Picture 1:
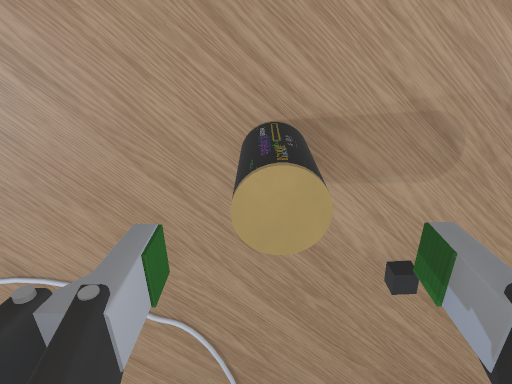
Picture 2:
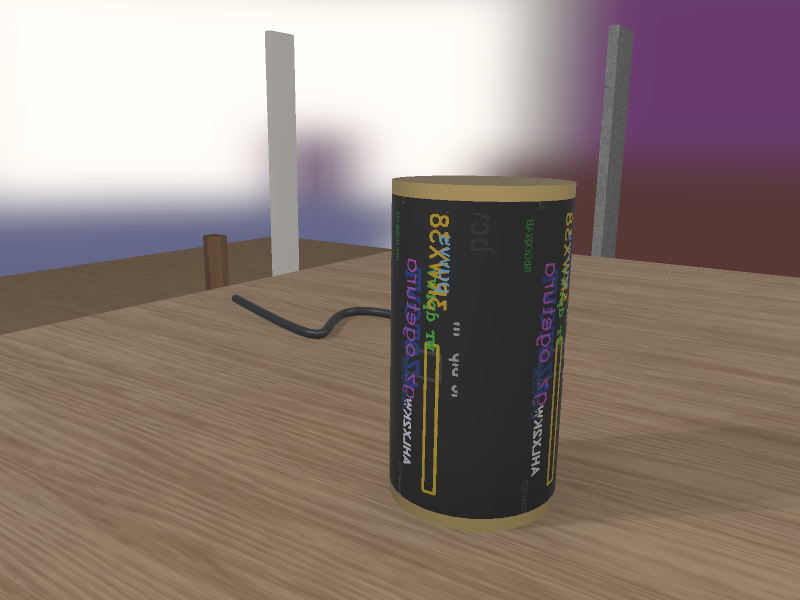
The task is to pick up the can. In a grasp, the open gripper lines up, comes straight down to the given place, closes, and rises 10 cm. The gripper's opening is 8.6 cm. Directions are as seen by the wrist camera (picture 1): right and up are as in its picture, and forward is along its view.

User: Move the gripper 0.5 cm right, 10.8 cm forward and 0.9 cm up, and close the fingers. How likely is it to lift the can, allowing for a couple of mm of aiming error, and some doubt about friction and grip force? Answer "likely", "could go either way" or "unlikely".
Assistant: likely
